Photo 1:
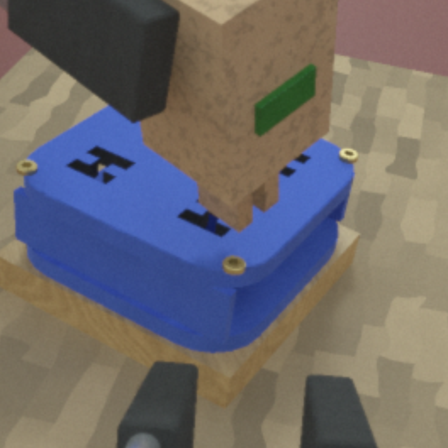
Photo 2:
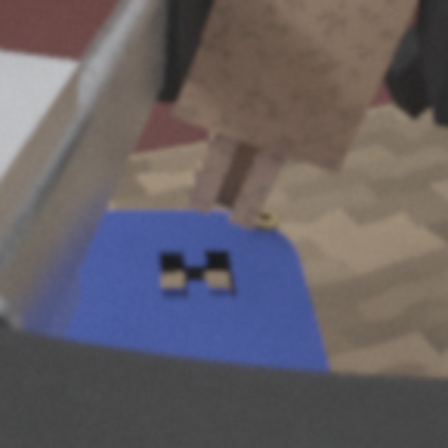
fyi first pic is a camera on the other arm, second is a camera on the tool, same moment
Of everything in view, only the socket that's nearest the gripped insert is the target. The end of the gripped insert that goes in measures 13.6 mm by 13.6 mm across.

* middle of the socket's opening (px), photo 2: (196, 273)
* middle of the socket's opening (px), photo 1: (213, 214)
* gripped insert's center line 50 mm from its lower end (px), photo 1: (230, 36)
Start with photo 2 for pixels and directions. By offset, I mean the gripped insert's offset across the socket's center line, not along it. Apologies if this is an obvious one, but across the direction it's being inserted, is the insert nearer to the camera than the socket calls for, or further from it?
further
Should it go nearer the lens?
Yes
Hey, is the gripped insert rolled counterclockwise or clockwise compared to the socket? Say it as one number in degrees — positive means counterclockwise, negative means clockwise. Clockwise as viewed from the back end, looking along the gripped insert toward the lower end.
-13
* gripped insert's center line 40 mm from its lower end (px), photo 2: (295, 27)
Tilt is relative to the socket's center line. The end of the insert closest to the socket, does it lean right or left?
It leans left.
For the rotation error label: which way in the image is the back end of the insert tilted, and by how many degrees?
Right, 16°
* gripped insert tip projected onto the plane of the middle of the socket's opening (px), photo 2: (220, 242)
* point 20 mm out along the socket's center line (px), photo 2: (200, 191)
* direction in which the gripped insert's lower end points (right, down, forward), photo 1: [0.08, 0.59, 0.80]
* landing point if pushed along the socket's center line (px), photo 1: (233, 239)
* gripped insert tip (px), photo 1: (238, 204)
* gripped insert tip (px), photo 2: (222, 200)
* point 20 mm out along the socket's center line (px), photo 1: (221, 148)
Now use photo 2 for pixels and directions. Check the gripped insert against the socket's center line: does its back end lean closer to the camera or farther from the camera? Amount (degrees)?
farther, 2°
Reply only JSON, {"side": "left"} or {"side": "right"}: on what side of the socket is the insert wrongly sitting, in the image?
{"side": "right"}
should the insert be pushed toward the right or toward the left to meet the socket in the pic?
toward the left
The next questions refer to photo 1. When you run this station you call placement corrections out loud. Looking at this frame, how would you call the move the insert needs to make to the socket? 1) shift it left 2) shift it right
1
